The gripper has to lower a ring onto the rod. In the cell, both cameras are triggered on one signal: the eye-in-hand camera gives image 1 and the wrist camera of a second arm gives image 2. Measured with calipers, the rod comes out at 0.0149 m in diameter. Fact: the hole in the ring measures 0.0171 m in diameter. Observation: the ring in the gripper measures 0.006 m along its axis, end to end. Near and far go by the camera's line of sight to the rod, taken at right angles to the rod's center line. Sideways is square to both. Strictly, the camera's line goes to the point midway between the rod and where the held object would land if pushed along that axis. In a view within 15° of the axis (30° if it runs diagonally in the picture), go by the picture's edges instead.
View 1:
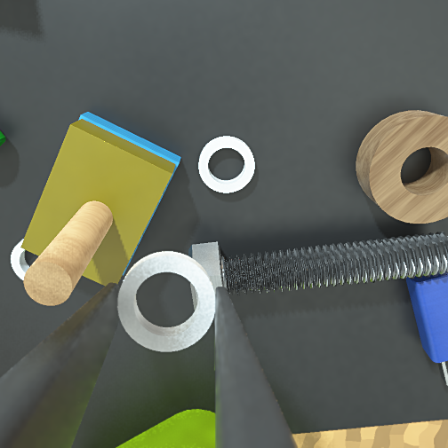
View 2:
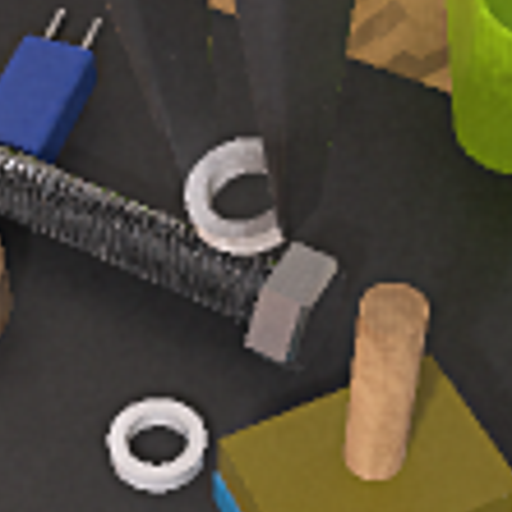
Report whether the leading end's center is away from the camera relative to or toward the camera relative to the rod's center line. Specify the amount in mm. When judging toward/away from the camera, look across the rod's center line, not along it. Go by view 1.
Toward, 18.2 mm

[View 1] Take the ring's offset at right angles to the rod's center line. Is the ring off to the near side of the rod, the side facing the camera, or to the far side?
near

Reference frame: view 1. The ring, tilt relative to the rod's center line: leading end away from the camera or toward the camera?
Away

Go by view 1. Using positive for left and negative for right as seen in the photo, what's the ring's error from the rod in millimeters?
-32.7 mm

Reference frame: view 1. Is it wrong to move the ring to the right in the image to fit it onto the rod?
Yes

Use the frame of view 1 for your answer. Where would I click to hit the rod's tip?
[47, 284]

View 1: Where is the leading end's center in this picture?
[167, 297]

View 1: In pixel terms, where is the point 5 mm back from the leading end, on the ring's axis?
[166, 302]

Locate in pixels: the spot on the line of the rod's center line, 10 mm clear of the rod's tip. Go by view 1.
[35, 301]

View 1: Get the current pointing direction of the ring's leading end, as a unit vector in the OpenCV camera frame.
[-0.03, -0.07, 1.00]

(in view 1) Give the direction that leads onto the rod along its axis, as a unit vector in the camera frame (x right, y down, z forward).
[0.05, -0.30, 0.95]

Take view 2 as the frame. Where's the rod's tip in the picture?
[394, 309]

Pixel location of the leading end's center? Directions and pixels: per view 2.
[249, 204]

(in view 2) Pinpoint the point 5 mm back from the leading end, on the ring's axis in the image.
[244, 191]

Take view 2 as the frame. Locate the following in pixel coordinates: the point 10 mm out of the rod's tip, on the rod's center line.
[398, 279]

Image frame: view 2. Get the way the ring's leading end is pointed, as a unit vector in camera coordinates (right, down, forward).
[0.19, 0.42, 0.89]

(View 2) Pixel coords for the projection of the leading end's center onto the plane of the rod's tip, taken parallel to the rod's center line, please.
[248, 236]

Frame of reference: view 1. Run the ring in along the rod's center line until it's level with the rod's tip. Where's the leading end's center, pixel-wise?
[170, 278]

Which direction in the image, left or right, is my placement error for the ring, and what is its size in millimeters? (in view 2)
Left, 32.9 mm

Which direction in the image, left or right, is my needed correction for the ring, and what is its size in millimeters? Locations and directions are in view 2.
Right, 32.9 mm

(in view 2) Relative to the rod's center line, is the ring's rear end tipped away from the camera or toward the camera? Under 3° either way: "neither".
Toward

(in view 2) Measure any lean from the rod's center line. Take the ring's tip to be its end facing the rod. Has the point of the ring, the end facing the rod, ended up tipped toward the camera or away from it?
Away from it

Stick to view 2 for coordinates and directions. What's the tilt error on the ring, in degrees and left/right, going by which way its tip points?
11° right

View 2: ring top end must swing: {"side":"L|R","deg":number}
{"side":"R","deg":11}
